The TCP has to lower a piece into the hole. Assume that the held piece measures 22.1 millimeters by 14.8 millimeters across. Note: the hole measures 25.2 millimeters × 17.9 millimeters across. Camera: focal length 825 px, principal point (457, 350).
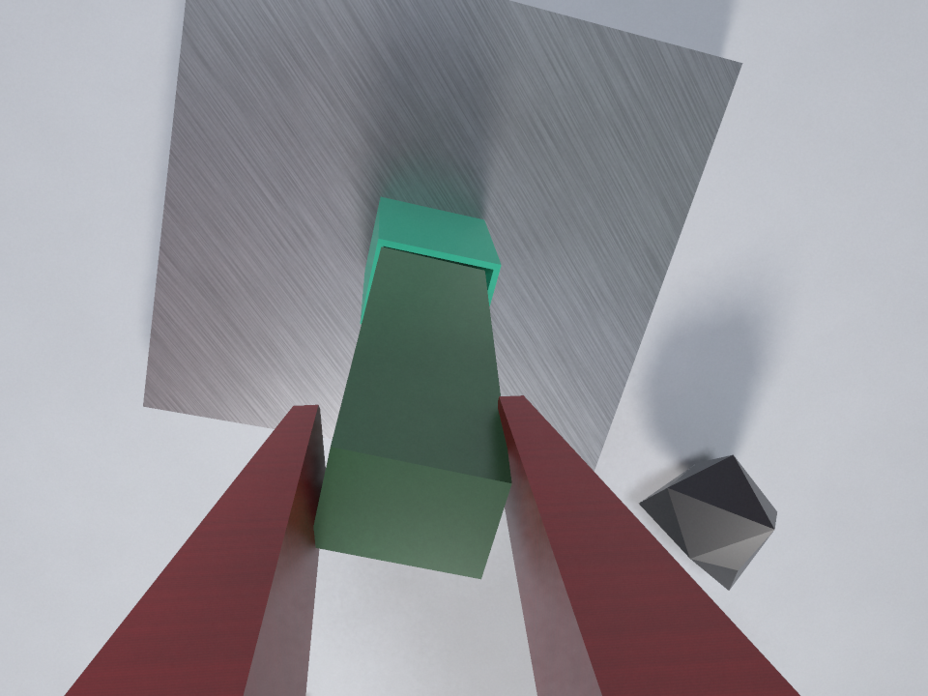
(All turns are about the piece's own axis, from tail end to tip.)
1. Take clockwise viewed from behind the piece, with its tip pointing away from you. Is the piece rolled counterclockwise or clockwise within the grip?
clockwise

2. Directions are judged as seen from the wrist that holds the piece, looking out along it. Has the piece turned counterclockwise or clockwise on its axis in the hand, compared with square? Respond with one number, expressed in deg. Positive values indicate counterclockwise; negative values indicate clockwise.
-14.5

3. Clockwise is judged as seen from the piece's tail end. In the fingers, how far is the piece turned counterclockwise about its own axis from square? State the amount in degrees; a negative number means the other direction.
-14.5

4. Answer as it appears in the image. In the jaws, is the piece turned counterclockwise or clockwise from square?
clockwise
